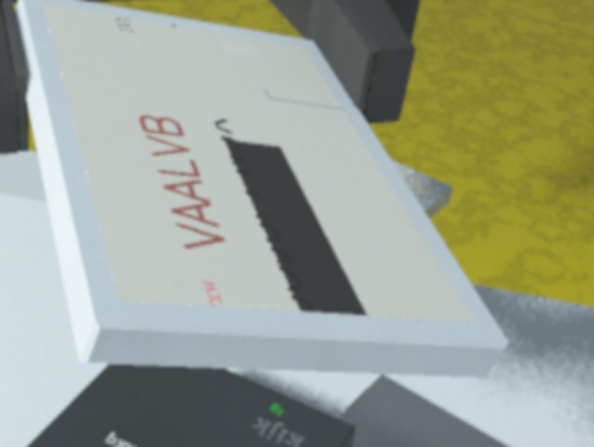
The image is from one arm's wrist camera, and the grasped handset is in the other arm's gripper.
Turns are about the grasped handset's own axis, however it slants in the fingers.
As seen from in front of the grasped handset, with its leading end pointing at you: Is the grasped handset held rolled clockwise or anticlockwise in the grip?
Clockwise

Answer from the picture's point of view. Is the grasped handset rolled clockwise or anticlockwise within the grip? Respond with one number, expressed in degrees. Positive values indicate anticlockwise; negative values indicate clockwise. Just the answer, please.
-14

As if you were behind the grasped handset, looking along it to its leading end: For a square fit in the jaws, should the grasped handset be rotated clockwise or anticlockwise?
Clockwise

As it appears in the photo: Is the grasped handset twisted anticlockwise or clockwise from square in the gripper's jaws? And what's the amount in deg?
Clockwise, 14°
